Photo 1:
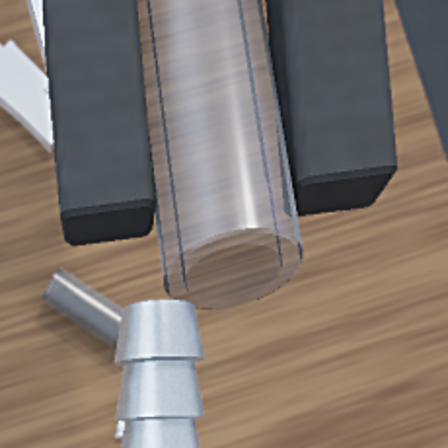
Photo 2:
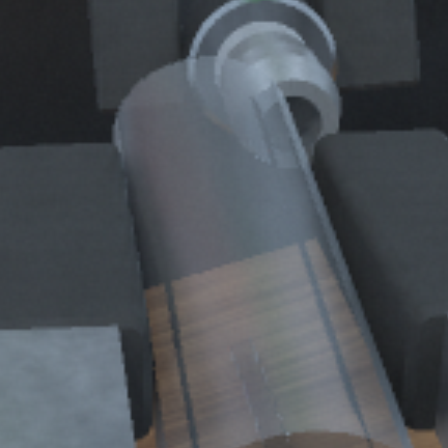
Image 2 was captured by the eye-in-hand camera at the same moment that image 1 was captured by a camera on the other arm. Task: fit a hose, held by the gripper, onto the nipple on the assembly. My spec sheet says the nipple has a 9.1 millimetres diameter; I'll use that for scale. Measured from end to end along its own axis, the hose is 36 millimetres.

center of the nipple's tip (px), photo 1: x=158, y=307
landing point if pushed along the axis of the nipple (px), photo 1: x=232, y=303
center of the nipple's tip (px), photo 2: x=292, y=124
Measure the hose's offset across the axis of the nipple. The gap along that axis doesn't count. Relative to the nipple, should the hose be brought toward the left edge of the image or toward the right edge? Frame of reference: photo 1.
It should be brought toward the left edge.
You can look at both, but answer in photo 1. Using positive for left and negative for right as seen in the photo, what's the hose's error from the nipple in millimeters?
-7 mm
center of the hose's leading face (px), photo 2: x=200, y=131
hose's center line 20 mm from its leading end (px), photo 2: x=244, y=307
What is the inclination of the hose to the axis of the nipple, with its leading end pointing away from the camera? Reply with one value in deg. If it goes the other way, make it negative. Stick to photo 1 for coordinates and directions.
-19
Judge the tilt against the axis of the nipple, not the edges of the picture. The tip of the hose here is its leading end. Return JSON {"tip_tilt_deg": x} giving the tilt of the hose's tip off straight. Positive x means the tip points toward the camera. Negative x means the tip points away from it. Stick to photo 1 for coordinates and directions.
{"tip_tilt_deg": 19}
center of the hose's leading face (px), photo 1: x=232, y=274
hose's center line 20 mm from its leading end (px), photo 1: x=207, y=99
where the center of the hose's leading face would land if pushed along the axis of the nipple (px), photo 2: x=199, y=122
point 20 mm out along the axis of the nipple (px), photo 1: x=156, y=90
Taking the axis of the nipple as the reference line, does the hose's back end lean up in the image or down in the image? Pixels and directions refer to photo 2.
down
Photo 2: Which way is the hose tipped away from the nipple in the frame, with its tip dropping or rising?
rising
